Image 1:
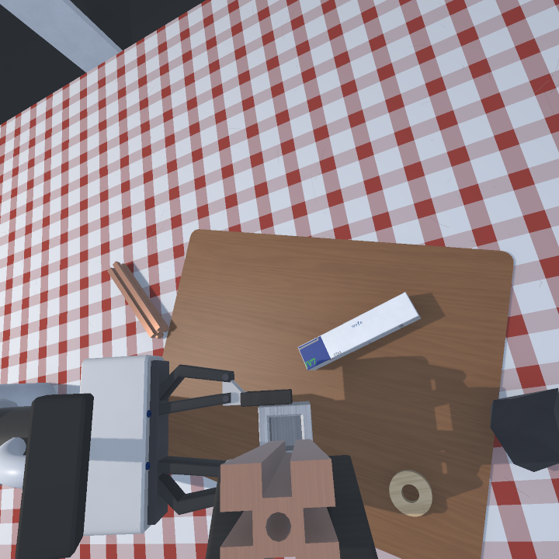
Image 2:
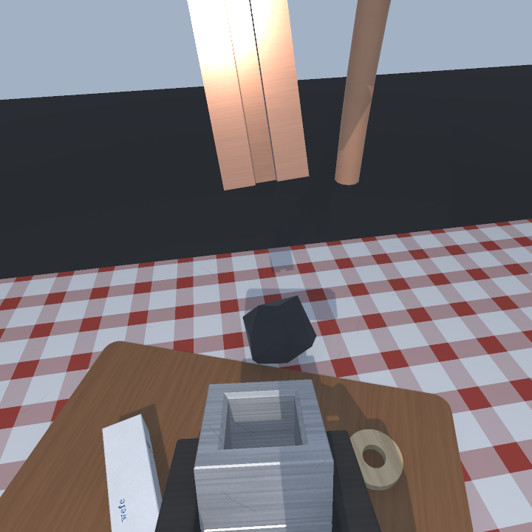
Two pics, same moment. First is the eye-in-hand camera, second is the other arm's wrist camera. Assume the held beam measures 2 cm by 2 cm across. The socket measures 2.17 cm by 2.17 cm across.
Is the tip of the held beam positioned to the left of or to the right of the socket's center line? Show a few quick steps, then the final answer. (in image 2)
Tip at [265, 180], socket at [262, 416]
Gap along the axis ≈ 68.8 mm
Pushed straight in, it lands at [272, 405]
Its miss has a component of 10.6 px right
Scale that way ≈ 3.26 px/mm
Offset = 10.6 / 3.26 = 3.3 mm
Answer: right

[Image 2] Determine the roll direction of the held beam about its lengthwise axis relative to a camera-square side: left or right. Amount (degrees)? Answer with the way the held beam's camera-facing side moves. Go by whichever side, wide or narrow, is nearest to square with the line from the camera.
1° right

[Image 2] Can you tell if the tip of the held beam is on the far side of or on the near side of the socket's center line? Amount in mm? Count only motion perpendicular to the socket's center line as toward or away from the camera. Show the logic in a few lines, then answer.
Tip at [265, 180], socket at [262, 416]
Gap along the axis ≈ 68.8 mm
Pushed straight in, it lands at [272, 405]
Its miss has a component of 10.0 px to the far side
Scale that way ≈ 2.18 px/mm
Offset = 10.0 / 2.18 = 4.6 mm
Answer: 4.6 mm to the far side

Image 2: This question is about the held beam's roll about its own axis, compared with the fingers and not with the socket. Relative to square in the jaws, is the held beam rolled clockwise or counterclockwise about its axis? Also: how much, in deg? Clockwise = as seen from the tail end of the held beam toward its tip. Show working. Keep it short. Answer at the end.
Across its tip, its midline runs from [226, 186] to [303, 173]
Square in the fingers, that would run from [226, 186] to [303, 173]
So it's rolled about 0°
Answer: 0°
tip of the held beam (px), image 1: [291, 461]
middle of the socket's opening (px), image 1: [285, 433]
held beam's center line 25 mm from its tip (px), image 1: [290, 466]
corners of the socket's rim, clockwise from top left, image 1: [268, 417], [300, 415], [303, 450], [270, 452]
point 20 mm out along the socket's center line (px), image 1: [284, 438]
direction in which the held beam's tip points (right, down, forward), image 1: [0.05, 0.36, 0.93]
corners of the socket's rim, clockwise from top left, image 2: [228, 395], [294, 391], [302, 441], [223, 445]
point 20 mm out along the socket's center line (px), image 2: [259, 357]
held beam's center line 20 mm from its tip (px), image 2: [251, 96]
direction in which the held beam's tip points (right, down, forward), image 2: [0.16, 0.94, 0.29]
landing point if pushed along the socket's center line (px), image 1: [292, 438]

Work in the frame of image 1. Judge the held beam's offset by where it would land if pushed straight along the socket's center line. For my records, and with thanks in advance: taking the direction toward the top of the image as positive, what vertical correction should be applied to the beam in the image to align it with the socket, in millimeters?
+3.1 mm
